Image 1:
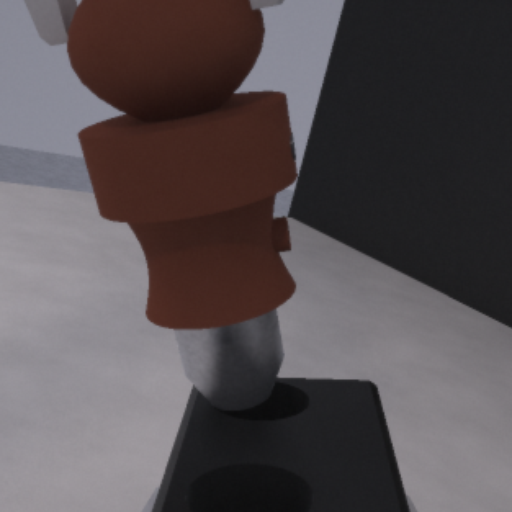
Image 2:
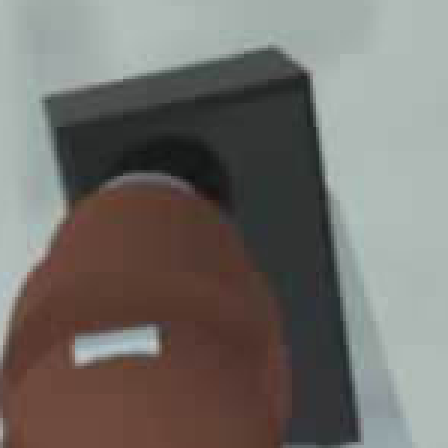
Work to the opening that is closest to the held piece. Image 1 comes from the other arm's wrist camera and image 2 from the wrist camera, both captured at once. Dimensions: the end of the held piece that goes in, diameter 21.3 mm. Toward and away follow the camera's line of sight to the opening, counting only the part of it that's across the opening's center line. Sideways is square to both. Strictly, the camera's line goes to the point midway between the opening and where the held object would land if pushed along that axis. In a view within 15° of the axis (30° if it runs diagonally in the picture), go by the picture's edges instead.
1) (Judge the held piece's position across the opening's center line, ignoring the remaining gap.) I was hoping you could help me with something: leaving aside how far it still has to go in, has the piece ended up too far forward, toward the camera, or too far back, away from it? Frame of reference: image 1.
forward
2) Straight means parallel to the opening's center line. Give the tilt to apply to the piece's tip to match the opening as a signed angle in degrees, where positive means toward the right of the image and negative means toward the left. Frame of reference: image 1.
-11°
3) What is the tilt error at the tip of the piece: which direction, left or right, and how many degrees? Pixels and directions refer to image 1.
Right, 11°
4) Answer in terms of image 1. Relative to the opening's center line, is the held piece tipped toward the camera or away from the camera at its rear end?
toward
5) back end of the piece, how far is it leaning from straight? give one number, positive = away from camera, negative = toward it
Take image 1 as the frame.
-5°
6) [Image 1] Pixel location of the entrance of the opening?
[260, 399]
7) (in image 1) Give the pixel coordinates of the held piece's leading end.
[241, 394]
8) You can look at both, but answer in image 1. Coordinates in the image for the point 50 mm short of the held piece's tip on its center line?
[191, 157]
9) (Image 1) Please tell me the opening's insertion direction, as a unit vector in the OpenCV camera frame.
[-0.02, 0.91, 0.41]
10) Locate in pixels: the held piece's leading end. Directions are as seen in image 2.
[147, 213]
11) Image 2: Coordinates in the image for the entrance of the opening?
[169, 198]
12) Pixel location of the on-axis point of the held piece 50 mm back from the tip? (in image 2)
[144, 368]
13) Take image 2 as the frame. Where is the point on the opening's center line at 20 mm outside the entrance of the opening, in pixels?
[190, 234]
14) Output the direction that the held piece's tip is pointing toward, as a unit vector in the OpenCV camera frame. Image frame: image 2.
[0.01, -0.46, 0.89]
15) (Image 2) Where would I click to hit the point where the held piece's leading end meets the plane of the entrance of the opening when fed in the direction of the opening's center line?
[146, 211]
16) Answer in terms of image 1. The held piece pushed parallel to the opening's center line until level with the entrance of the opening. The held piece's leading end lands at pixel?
[241, 401]
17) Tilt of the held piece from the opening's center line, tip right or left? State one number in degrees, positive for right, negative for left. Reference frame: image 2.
+11
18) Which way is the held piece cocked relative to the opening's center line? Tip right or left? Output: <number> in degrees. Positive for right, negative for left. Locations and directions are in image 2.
+11
